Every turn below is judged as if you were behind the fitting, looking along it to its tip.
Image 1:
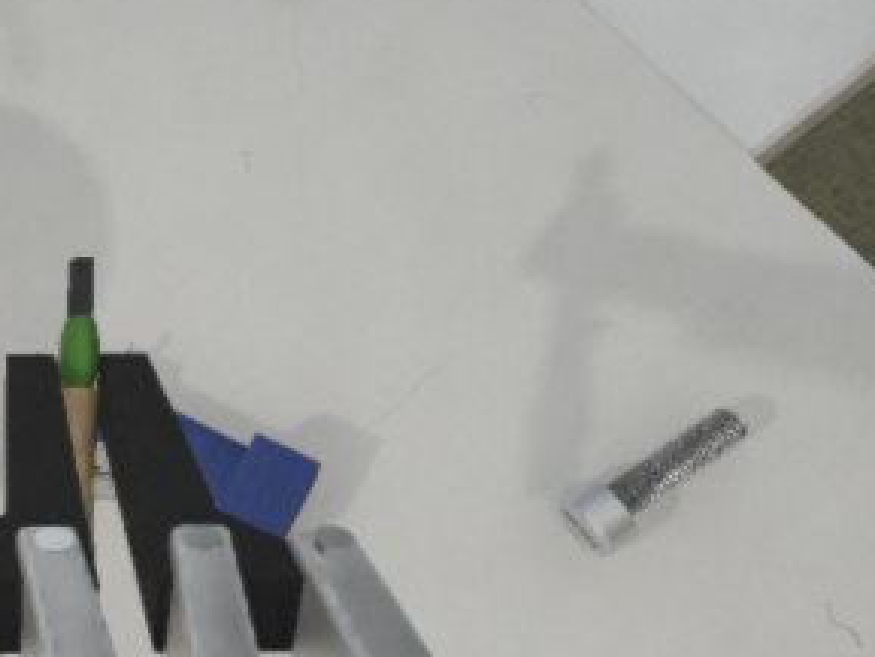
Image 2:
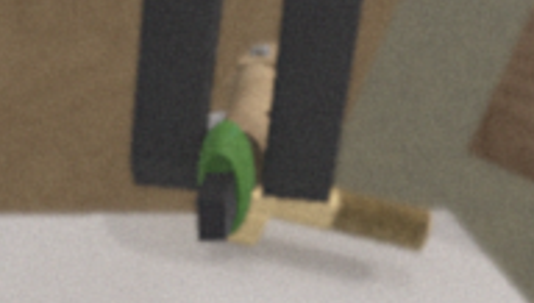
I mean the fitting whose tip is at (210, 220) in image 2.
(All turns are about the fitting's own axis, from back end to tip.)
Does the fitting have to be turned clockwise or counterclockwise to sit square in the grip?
Counterclockwise
